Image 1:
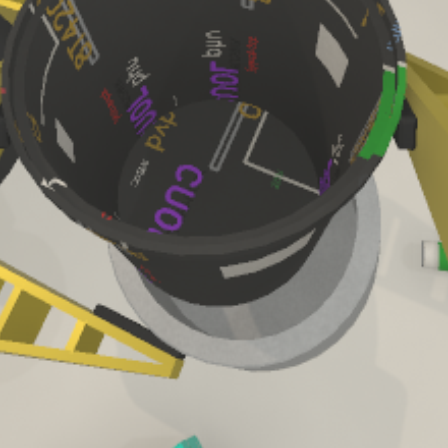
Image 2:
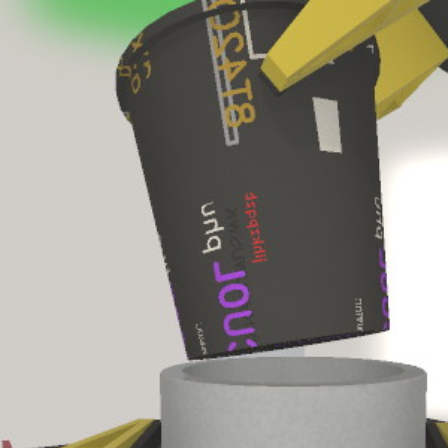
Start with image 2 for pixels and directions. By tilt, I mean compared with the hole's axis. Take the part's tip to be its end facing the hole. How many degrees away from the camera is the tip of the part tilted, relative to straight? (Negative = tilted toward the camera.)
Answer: -6°
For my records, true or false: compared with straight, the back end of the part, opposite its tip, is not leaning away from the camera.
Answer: False
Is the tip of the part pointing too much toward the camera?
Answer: Yes
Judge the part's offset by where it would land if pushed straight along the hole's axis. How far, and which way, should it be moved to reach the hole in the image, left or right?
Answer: 0.9 mm right
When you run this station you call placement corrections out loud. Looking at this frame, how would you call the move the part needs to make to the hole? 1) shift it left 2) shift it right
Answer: 2
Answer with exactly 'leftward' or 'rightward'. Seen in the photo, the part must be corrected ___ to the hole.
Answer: rightward
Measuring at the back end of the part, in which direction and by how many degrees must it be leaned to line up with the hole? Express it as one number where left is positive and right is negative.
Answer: -8°
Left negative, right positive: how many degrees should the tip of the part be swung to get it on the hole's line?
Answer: -8°
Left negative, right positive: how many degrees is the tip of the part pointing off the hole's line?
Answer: 8°
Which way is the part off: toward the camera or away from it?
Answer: Toward the camera, 3.5 mm.
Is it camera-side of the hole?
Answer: Yes.
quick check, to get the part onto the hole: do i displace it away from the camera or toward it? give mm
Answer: away from the camera, 3.5 mm
